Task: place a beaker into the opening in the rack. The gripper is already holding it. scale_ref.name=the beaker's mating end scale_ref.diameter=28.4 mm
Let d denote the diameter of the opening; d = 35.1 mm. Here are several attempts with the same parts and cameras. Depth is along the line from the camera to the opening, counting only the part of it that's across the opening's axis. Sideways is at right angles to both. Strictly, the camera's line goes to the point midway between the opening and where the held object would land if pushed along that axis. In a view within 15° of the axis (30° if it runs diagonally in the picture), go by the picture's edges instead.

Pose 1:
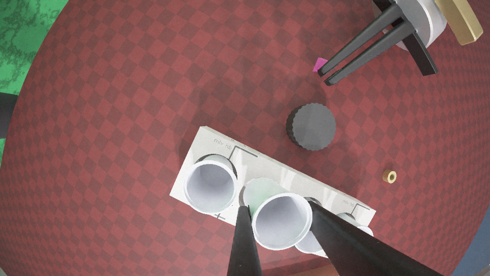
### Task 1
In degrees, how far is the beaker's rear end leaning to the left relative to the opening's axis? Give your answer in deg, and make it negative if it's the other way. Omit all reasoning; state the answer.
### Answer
-6

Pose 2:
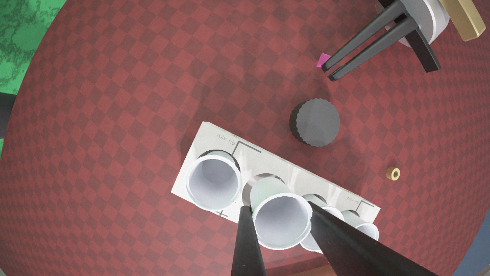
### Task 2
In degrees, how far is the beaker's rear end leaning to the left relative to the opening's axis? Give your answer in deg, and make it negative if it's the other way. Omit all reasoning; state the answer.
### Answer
0

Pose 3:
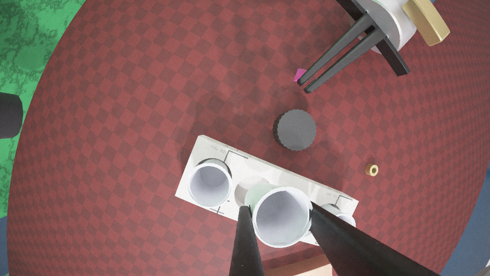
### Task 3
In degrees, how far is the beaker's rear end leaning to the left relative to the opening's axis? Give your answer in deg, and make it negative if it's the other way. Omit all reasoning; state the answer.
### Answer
-7
